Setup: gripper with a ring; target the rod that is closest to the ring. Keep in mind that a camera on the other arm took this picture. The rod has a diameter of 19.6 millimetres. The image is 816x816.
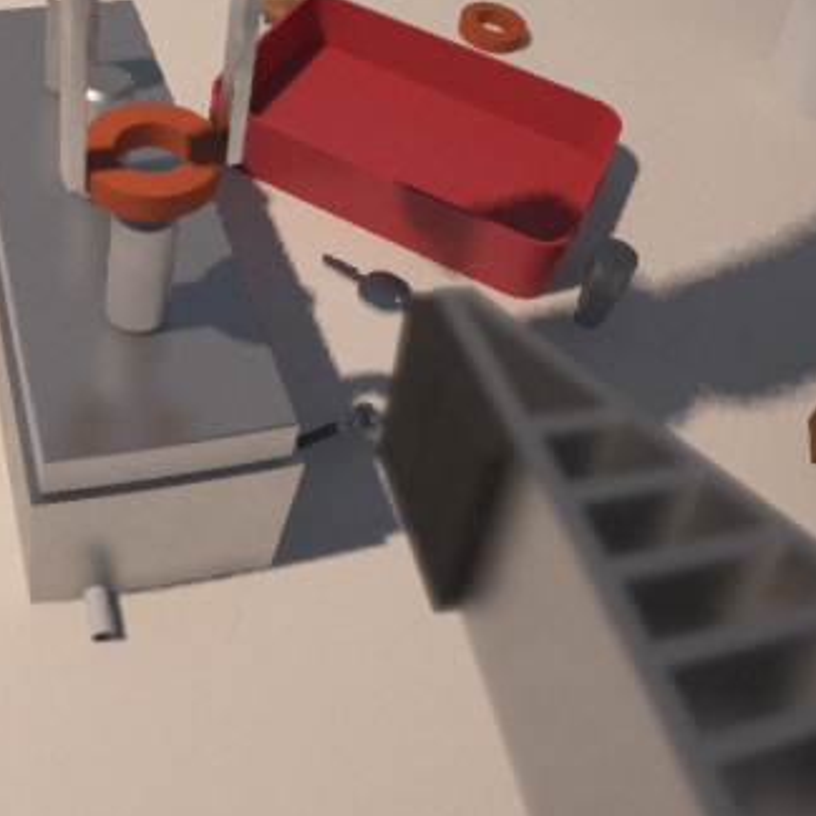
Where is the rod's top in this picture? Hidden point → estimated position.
(146, 203)
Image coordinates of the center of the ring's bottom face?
(150, 172)
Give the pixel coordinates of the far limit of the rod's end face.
(148, 185)
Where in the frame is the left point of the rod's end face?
(119, 201)
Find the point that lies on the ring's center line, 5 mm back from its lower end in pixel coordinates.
(151, 158)
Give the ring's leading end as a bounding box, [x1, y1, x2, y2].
[80, 127, 221, 221]
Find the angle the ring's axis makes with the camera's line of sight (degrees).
48
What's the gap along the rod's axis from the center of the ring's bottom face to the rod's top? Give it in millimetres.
13.1 mm
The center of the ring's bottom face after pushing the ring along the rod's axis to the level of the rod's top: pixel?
(147, 206)
